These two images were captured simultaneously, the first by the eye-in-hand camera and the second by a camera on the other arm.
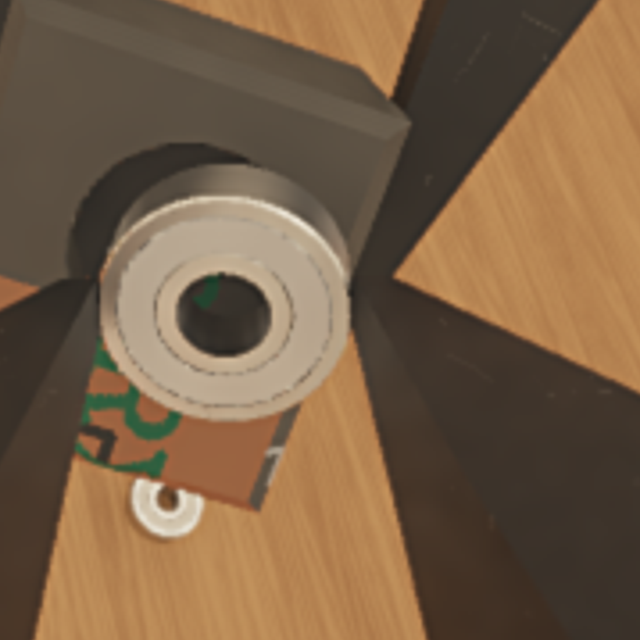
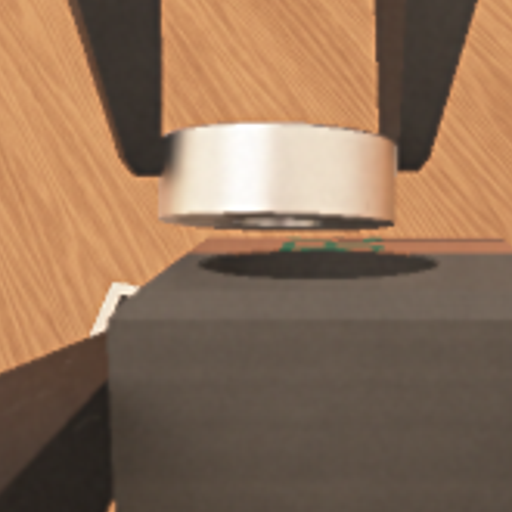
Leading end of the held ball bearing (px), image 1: [228, 276]
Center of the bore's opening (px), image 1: [186, 262]
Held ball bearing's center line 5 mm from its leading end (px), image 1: [225, 300]
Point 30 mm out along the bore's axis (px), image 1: [175, 372]
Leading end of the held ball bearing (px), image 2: [277, 222]
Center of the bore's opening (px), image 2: [319, 261]
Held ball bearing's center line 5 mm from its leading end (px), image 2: [278, 174]
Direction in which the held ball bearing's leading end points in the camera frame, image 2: [-0.01, 1.00, -0.01]
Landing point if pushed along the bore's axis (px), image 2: [278, 263]
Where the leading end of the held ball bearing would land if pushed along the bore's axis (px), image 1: [228, 264]
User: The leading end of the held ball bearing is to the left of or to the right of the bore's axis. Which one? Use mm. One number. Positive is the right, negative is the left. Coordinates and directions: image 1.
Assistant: 4.4
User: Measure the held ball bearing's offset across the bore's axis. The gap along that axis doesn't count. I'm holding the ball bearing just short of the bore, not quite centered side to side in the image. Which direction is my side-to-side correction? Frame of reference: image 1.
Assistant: Leftward.
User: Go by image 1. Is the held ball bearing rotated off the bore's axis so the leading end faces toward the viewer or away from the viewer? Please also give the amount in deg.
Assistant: 9 degrees toward
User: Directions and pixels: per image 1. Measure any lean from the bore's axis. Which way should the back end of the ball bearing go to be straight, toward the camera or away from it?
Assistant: Toward the camera, by 9°.
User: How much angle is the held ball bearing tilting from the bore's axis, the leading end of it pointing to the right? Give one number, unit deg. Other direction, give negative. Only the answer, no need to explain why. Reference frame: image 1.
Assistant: 4
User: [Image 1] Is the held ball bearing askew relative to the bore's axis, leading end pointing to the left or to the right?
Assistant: Right
